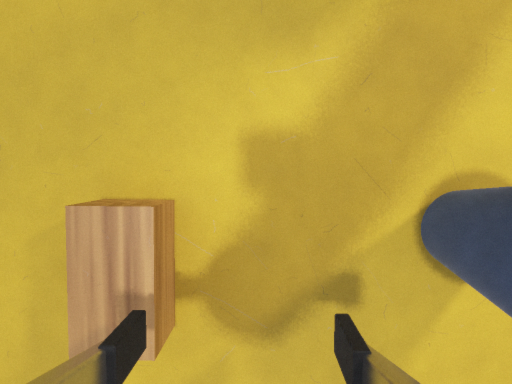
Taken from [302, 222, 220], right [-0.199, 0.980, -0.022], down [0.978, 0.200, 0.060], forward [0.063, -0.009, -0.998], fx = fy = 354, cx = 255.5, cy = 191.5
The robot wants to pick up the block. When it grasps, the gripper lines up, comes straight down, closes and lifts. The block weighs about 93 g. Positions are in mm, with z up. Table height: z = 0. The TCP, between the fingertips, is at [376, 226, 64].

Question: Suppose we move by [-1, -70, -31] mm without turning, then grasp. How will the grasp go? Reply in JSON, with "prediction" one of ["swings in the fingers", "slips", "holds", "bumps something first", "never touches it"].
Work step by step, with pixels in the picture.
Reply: Open fingertips: [39, 275] and [194, 278]
Their height above the table: 32 mm
Way in: clear.
The fingers overlap it by 10 mm from their tips.
Width at the pads: 44 mm
Once gripped, the pads press on it head-on.
Weight: about 93 g
Center of mass: [126, 272], 1 mm horizontally from the middle of where it's gripped
The pads can hold that.
Answer: {"prediction": "holds"}

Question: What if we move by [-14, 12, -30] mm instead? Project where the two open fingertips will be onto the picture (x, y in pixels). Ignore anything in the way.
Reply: [190, 283] and [349, 286]
